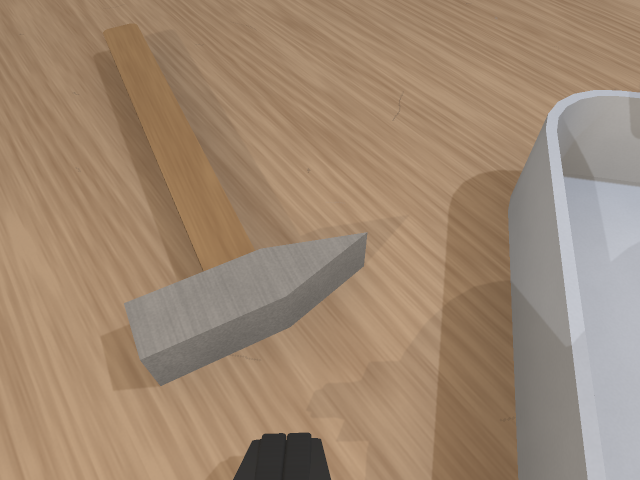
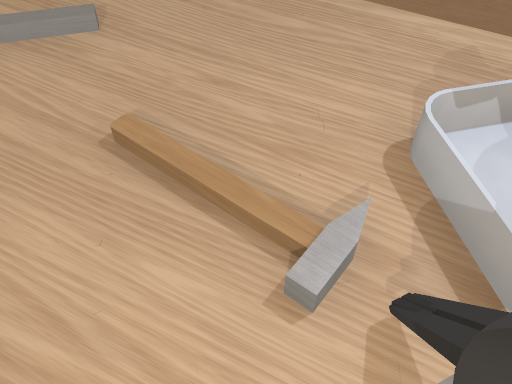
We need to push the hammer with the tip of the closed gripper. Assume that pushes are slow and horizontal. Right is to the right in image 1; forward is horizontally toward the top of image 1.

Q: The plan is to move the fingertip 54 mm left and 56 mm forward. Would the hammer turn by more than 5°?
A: Yes
